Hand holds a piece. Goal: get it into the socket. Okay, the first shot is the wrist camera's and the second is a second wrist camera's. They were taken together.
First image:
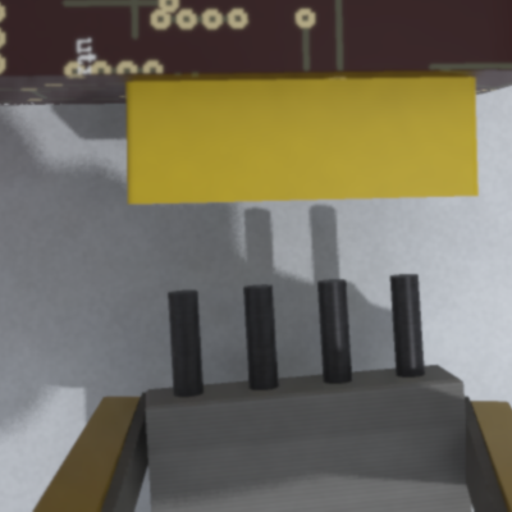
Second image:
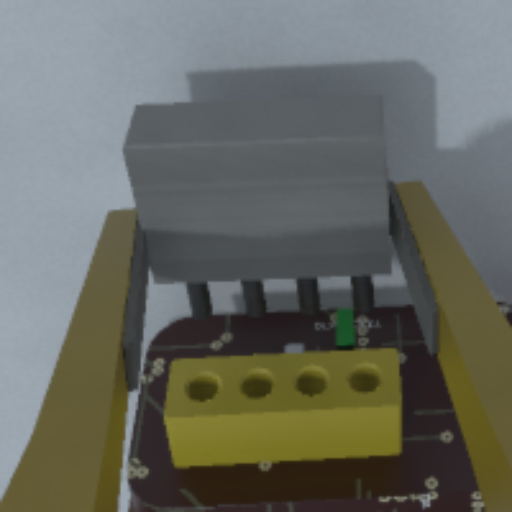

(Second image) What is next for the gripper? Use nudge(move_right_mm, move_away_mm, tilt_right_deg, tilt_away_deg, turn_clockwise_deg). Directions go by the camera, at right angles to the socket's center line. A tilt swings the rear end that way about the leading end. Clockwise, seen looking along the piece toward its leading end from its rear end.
nudge(-0.8, -5.9, 2, 0, -3)
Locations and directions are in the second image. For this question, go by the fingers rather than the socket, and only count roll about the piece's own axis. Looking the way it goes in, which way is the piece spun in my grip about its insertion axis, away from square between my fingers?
Clockwise
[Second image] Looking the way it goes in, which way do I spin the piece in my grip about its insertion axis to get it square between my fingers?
Counterclockwise
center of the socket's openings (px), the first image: (300, 199)
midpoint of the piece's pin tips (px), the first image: (295, 283)
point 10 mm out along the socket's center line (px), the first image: (302, 297)
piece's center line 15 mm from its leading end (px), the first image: (303, 424)
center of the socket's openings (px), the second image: (284, 381)
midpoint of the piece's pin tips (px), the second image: (283, 308)
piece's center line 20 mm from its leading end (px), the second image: (268, 209)
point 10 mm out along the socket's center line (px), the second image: (280, 336)
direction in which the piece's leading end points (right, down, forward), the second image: [0.03, 0.83, 0.56]
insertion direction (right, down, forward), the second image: [0.00, 0.83, 0.55]
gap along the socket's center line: 9.2 mm
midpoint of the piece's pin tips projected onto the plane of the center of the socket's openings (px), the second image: (286, 349)
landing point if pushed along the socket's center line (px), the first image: (293, 197)
